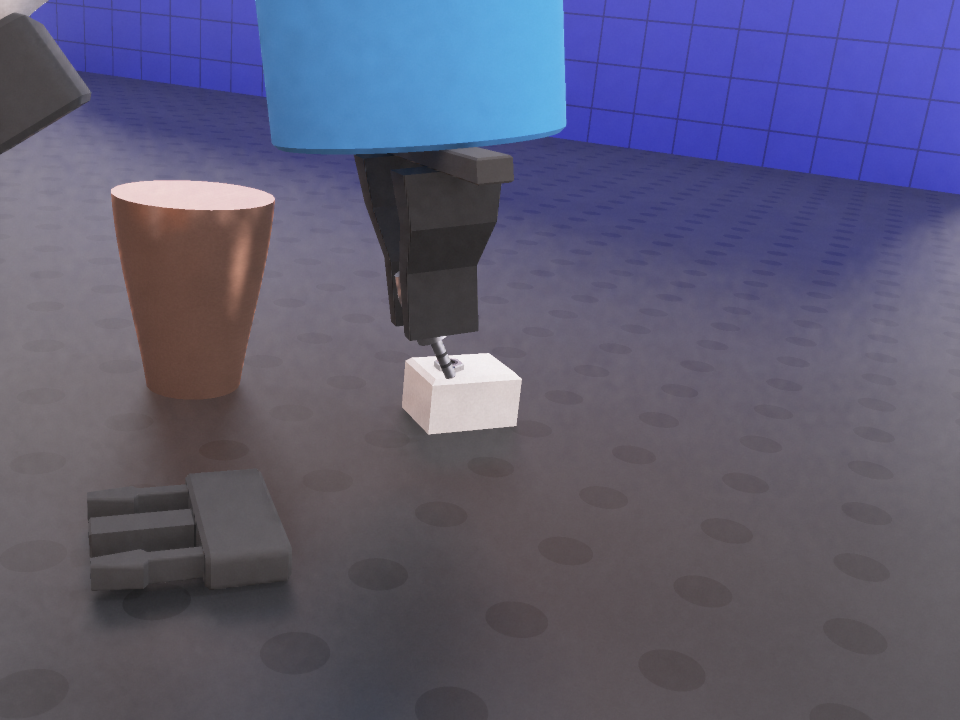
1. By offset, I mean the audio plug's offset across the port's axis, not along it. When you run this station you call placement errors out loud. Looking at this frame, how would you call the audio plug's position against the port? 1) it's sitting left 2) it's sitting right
2
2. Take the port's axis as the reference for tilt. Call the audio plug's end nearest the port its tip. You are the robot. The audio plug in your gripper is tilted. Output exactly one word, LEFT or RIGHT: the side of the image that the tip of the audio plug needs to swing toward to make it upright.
LEFT
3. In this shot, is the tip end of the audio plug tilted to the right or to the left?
It's tilted to the right.
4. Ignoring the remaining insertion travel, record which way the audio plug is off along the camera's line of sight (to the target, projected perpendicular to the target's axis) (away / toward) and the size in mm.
Toward, 16.0 mm
